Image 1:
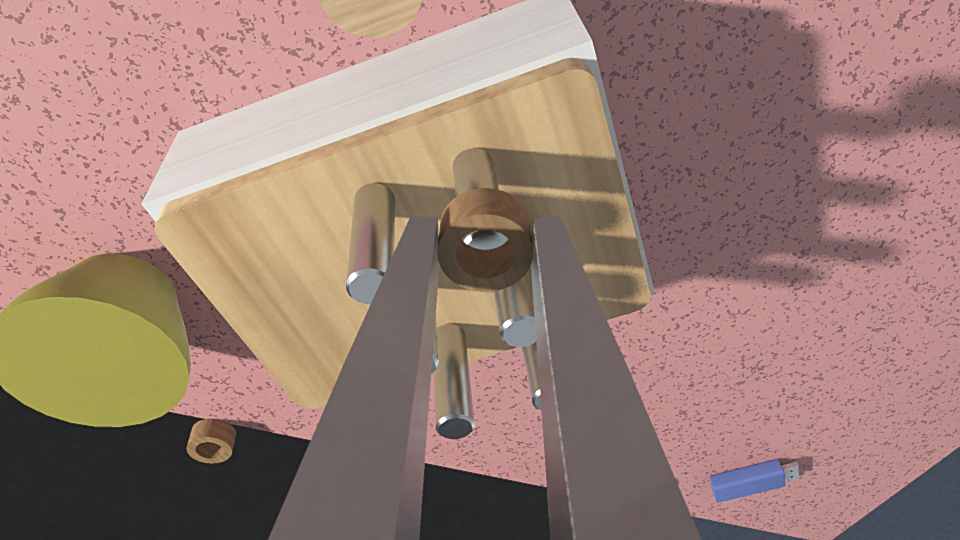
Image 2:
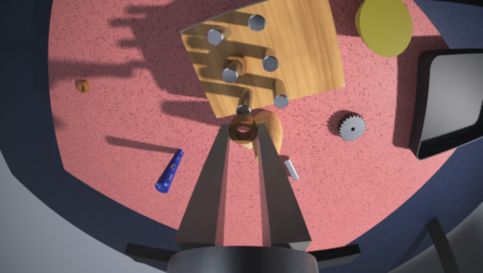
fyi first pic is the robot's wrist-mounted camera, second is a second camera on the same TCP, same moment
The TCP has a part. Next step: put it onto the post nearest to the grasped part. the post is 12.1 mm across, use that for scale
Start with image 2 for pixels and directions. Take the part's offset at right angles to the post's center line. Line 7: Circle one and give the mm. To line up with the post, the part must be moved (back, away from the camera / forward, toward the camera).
Forward, toward the camera, 9.9 mm
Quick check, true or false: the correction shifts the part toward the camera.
True
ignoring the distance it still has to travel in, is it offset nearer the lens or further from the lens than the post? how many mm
further from the lens, 9.9 mm
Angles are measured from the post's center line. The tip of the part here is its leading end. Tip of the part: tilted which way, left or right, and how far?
6° to the left
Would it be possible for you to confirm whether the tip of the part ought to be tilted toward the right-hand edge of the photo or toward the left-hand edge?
It ought to be tilted toward the right-hand edge.
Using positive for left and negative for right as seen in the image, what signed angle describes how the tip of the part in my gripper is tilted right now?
6°
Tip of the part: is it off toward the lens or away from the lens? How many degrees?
Toward the lens, 2°
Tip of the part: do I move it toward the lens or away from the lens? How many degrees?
Away from the lens, 2°
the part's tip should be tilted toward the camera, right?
no
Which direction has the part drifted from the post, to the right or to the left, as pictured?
It has drifted to the right.
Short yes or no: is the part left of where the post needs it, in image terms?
No
